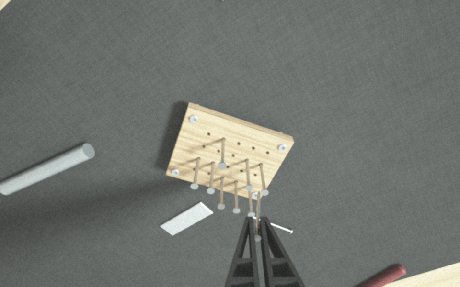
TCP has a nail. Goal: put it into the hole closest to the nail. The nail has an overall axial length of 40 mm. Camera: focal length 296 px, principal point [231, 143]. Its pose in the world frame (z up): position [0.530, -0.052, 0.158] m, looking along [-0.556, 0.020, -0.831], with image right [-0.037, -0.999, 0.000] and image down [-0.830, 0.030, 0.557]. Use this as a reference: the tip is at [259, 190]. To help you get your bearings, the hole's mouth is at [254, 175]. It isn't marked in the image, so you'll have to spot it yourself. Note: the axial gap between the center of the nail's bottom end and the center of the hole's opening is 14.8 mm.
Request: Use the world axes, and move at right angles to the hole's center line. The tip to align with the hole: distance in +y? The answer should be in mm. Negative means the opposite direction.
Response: 1.6

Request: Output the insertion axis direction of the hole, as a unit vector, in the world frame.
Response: [0.00, 0.00, -1.00]

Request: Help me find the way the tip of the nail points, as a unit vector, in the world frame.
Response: [-0.11, -0.11, -0.99]
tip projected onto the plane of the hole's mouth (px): [257, 175]
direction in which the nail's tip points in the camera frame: [0.11, -0.46, 0.88]

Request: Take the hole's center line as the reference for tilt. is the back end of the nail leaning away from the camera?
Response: no

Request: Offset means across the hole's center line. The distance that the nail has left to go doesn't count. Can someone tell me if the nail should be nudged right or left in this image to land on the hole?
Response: It should be nudged left.

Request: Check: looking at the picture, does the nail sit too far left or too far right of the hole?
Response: Too far right
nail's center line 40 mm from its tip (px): [256, 237]
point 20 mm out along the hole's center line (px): [257, 196]
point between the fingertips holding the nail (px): [256, 223]
